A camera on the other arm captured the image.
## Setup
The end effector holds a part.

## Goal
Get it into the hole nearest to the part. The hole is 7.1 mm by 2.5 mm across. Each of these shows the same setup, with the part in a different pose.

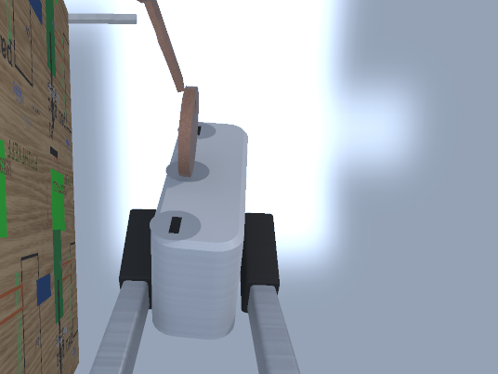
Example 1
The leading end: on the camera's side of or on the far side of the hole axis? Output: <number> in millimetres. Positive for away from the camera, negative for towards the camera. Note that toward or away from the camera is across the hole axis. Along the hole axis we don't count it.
5.5
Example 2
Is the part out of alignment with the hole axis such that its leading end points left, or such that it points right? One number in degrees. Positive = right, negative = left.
20
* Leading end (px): x=181, y=90

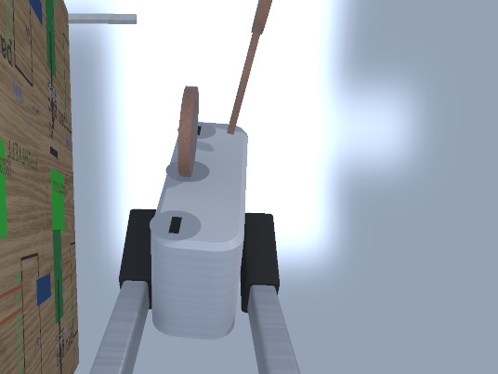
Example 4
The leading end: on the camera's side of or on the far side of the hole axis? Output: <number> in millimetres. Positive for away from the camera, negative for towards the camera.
-14.0
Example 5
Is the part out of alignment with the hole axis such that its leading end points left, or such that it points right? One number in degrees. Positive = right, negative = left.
-10
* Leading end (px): x=230, y=133

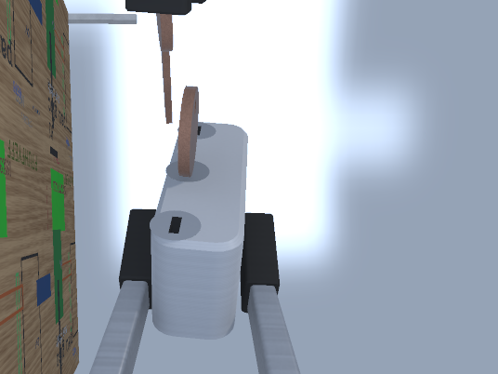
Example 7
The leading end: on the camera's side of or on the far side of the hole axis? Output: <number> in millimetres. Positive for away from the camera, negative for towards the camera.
3.5
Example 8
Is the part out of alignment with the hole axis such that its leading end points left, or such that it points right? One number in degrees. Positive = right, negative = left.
2
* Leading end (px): x=169, y=121

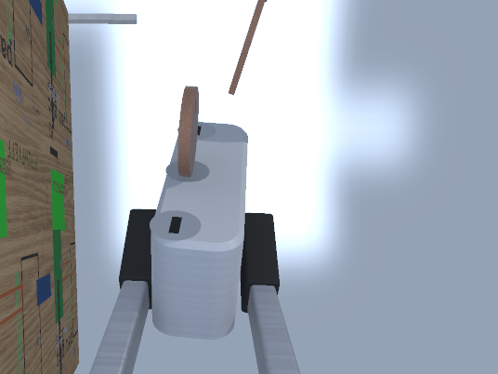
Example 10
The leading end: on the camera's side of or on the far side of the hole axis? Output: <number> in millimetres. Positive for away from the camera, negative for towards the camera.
4.2
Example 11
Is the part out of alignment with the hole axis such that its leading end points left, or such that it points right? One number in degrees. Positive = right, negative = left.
-14
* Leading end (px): x=231, y=93

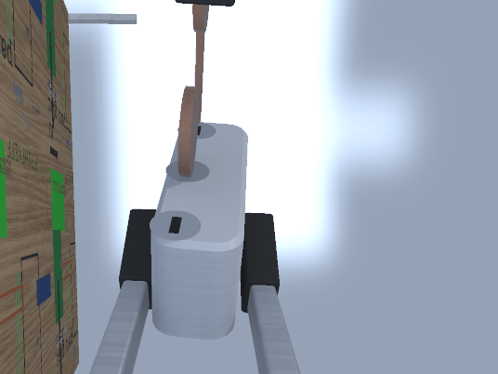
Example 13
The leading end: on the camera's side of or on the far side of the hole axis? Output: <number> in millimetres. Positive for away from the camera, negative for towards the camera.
0.0
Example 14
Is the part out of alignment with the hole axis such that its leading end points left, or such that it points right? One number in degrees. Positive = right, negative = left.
0
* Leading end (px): x=197, y=122

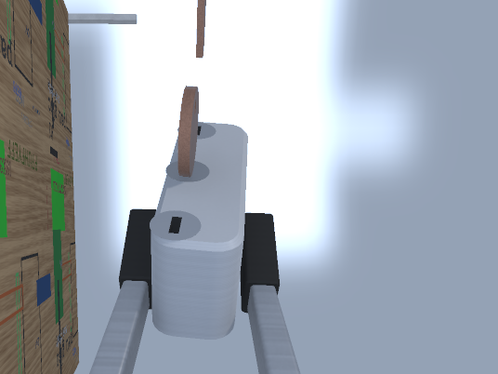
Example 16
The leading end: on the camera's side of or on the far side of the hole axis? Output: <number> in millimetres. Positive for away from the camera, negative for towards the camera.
0.0
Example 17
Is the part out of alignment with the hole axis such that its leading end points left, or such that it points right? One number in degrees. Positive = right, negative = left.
0
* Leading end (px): x=199, y=56
